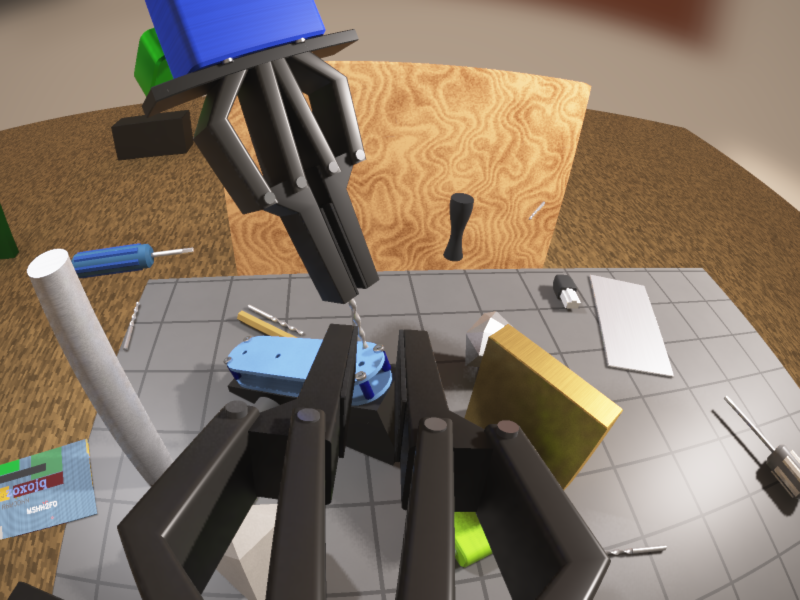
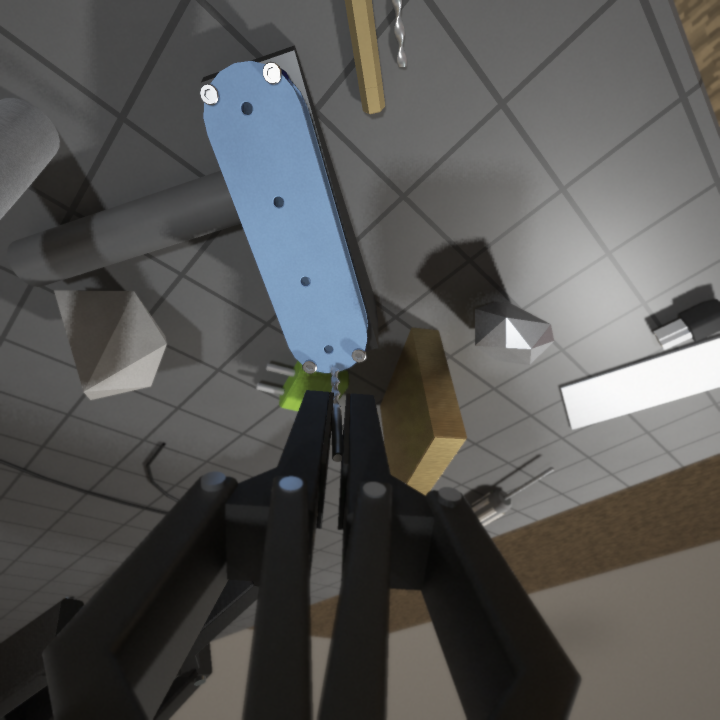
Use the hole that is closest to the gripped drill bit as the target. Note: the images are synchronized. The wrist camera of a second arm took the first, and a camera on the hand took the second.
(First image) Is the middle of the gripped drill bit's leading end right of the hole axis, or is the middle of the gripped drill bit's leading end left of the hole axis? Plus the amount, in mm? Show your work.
Leading end at [365, 348], hole at [361, 363]
Gap along the axis ≈ 8.7 mm
Pushed straight in, it lands at [370, 361]
Its miss has a component of 9.9 px right
Scale that way ≈ 2.02 px/mm
Offset = 9.9 / 2.02 = 4.9 mm
Answer: Right, 4.9 mm

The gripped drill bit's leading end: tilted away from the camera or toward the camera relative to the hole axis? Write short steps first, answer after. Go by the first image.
If it were straight, the gripped drill bit would be seen about 56° from end-on
It's seen about 59° from end-on
Its rear end leans 59 - 56 = 3° away from the camera, so its leading end points toward the camera
Answer: Toward

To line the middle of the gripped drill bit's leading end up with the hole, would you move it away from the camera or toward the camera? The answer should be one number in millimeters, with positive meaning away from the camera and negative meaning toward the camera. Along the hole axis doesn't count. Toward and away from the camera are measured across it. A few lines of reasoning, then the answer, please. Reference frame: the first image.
The first image: leading end at [365, 348], hole at [361, 363]
The second image: leading end at [335, 369], hole at [328, 349]
Let g be the gap along the axis, d the offset away from the first image's camera, and s the offset to the right in the first image
s ≈ 4.9 mm
In the first image it looks 6.1 mm out along the axis: 0.81 g + 0.59 d - 0.01 s = 6.1
In the second image it looks 6.7 mm out along the axis: 0.44 g - 0.84 d + 0.31 s = 6.7
Solving: g = 8.7 mm, d = -1.6 mm
Answer: +1.6

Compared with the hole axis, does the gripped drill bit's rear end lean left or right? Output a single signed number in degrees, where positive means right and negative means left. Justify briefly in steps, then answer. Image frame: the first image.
Leading end at [365, 348]
20 mm back along its center line: [354, 312]
If it were straight, that would be at [351, 314]
The difference has a component of 3.7 px right
At about 2.17 px/mm, that's 3.7 / 2.17 = 1.7 mm
Its rear end leans asin(1.7 / 20) = 5° that way, so its leading end points left
Answer: +5
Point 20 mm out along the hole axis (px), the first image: [347, 331]
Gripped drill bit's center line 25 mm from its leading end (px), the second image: [336, 405]
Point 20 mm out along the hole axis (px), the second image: [323, 374]
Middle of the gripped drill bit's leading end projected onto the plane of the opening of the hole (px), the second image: [336, 358]
